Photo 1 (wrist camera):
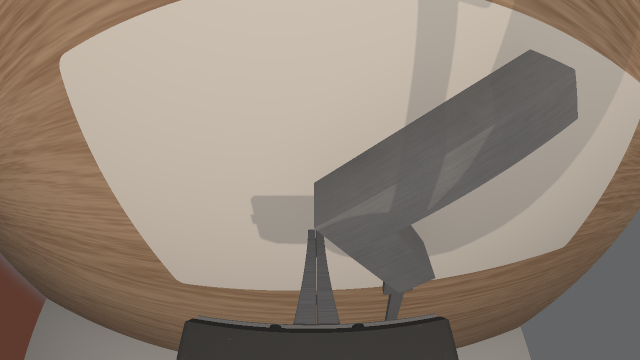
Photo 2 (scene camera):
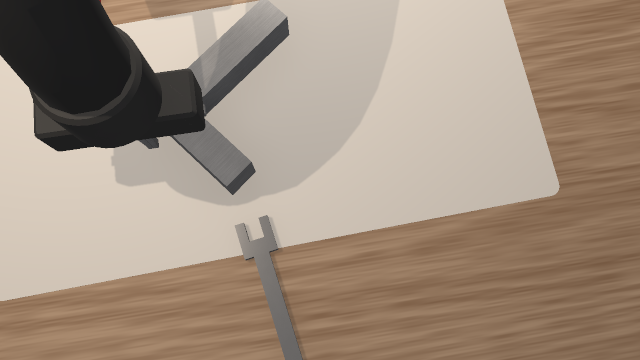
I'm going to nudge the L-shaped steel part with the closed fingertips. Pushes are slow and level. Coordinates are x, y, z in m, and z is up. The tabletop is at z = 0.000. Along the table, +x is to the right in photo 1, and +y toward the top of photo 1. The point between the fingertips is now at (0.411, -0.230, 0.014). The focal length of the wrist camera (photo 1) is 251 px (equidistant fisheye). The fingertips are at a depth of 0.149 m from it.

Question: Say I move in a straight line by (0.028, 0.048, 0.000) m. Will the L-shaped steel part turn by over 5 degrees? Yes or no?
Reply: Yes
